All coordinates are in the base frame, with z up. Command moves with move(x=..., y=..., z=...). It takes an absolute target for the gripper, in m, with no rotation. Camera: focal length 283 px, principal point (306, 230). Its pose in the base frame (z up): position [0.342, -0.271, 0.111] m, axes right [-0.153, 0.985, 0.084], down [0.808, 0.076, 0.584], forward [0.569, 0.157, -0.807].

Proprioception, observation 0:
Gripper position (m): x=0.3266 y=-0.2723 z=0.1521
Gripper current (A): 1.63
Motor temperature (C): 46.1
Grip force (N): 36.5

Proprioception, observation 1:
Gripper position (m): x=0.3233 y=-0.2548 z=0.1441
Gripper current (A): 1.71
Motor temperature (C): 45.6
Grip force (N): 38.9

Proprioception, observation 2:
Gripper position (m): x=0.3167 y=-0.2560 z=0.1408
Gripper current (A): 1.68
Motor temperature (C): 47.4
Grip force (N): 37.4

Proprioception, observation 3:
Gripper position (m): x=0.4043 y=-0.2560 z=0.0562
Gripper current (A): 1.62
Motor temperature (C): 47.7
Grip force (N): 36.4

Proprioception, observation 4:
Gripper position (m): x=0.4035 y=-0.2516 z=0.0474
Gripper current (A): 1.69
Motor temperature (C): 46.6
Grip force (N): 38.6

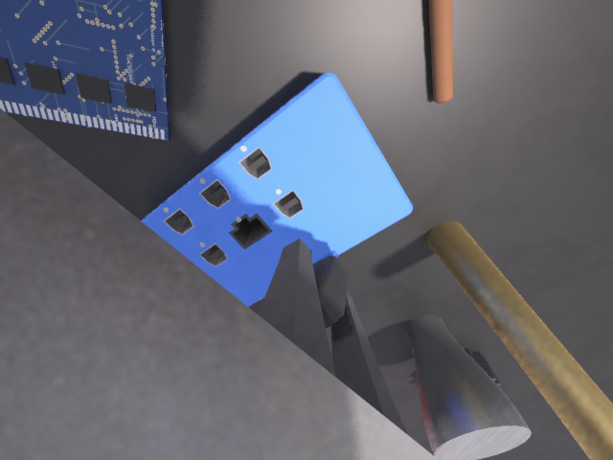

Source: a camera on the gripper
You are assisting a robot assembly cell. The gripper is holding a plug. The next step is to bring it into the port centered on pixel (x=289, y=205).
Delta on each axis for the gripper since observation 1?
x=0.0802 y=0.0032 z=-0.0967
